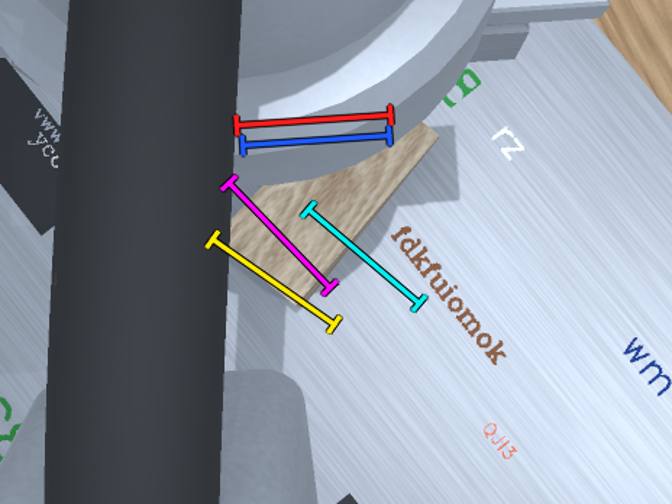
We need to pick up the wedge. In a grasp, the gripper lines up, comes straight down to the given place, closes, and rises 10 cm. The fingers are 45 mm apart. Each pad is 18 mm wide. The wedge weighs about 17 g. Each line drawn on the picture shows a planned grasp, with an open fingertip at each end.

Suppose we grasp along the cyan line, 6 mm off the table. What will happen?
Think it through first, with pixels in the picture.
Open fingertips: [308, 209] and [419, 303]
Way in: a finger hits the wedge at [286, 224].
Answer: A finger hits the wedge on the way in.
